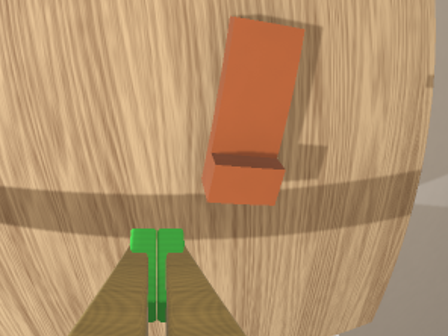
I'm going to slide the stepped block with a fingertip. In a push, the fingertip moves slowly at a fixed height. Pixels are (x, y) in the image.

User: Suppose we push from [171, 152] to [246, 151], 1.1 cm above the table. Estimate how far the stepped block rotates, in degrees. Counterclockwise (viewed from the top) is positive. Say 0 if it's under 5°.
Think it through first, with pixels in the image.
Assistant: In the image, it goes mostly right.
The center of mass is at [250, 125].
The push's line passes below the center of mass.
Pushing right, below the center of mass, turns it counterclockwise.
Answer: 27
